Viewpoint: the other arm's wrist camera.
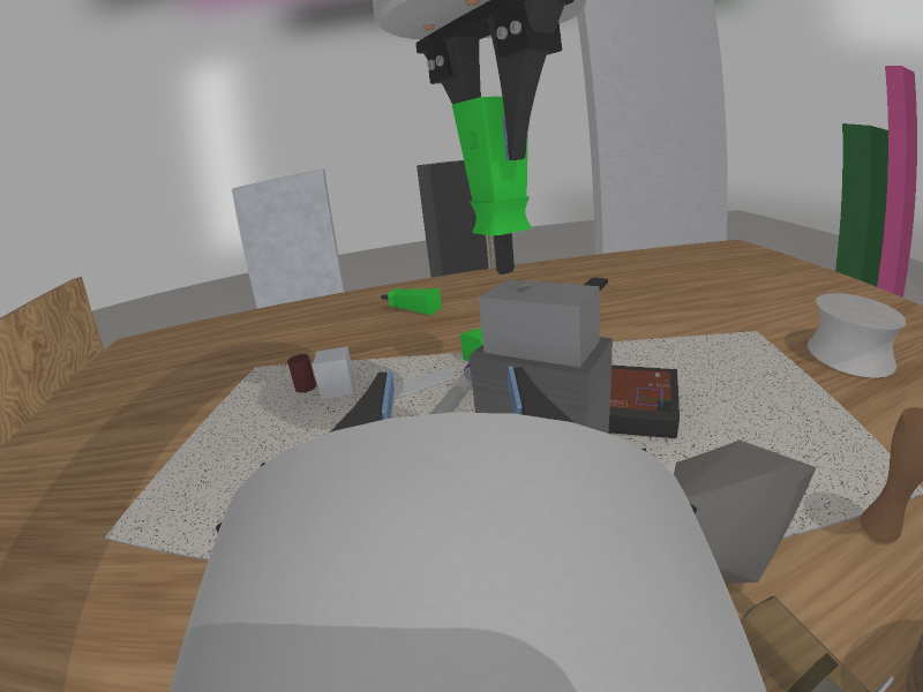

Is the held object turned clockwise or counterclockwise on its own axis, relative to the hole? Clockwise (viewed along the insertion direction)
clockwise
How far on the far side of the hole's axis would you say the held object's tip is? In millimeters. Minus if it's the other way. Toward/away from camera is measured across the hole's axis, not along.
11.9
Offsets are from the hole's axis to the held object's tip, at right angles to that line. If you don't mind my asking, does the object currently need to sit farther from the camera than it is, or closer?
closer
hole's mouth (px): x=523, y=288
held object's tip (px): x=505, y=272
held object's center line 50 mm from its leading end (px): x=495, y=154
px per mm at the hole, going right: 2.5
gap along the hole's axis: 4.1 mm
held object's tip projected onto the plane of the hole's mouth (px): x=506, y=281
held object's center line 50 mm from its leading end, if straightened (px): x=495, y=154
